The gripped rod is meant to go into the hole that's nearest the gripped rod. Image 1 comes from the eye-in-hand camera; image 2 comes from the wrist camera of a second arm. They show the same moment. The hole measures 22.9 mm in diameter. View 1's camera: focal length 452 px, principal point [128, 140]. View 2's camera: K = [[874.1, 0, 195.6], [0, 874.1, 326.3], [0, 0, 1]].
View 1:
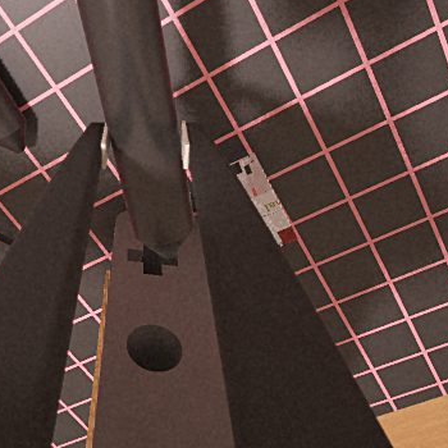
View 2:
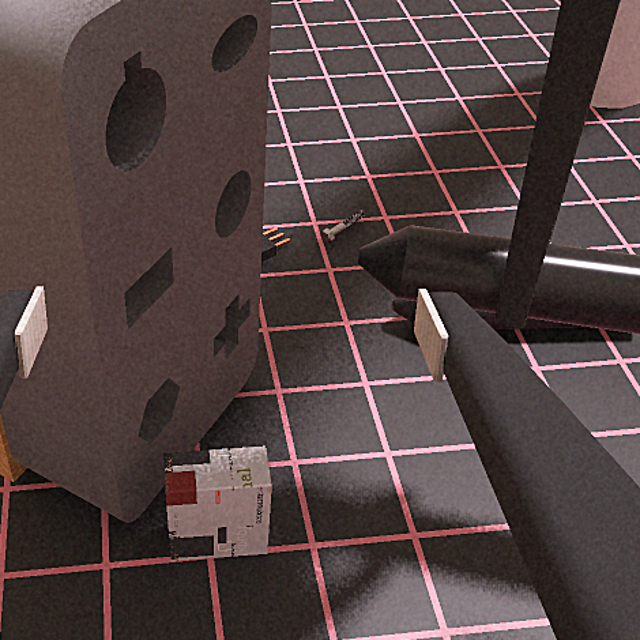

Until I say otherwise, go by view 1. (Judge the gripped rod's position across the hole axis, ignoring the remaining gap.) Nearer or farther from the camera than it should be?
farther
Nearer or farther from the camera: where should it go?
nearer
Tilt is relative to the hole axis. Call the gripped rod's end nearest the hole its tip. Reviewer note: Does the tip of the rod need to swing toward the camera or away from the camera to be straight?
The tip needs to swing 4° toward the camera.
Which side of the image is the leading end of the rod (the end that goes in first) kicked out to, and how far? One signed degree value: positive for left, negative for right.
-17°
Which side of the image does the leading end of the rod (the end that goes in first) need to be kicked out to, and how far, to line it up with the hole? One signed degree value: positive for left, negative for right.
17°
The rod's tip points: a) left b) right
b
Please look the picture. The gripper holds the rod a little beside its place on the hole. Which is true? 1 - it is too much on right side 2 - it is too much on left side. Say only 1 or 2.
2
